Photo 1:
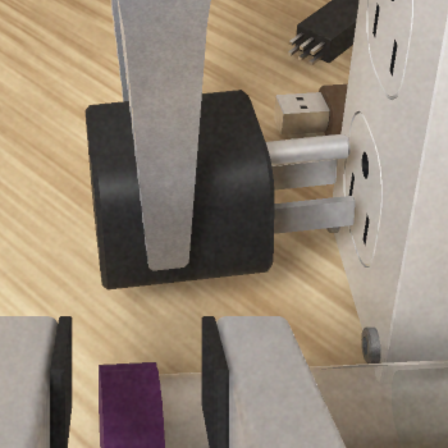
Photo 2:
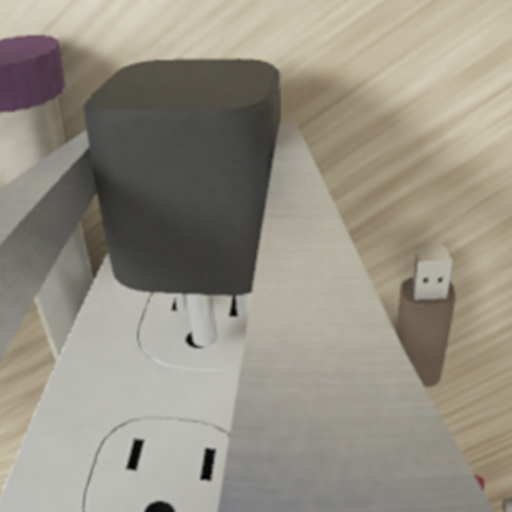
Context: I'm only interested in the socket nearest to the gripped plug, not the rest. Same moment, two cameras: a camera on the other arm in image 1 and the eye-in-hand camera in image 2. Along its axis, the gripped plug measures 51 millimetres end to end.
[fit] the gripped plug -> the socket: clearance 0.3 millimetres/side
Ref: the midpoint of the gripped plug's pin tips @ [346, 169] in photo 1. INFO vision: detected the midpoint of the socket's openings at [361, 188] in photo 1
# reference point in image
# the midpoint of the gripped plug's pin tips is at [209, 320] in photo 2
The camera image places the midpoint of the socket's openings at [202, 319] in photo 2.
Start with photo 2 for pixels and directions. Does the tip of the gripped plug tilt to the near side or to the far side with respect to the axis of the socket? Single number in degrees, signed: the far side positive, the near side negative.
-4
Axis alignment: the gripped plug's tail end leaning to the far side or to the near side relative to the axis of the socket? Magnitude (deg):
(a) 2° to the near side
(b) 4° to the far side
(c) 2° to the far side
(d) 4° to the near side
b
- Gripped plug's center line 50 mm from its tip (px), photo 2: [186, 85]
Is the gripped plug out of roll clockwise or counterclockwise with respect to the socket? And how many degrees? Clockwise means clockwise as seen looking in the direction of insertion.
Counterclockwise, 1°
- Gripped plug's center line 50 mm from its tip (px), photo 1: [97, 195]
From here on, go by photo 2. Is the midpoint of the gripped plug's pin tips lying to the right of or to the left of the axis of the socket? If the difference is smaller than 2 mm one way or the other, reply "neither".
neither
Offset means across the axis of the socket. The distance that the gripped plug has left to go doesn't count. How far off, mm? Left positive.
-1.5 mm
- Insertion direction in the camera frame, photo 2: [-0.07, 0.89, 0.45]
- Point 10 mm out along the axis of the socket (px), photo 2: [200, 284]
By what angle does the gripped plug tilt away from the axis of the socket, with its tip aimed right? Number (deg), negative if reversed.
3
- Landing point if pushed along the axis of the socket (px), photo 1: [361, 169]
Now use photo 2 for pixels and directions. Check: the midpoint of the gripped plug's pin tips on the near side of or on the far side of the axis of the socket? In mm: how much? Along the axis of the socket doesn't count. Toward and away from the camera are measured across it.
Near side, 3.5 mm
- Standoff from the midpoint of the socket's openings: 3.0 mm
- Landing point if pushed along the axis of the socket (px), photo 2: [210, 331]
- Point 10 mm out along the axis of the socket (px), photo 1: [311, 189]
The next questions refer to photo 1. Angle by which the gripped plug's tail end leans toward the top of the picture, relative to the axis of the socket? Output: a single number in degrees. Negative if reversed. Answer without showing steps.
-5
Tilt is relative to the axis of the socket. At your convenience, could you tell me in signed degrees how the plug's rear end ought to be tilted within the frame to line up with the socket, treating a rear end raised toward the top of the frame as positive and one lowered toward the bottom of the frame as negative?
+5°
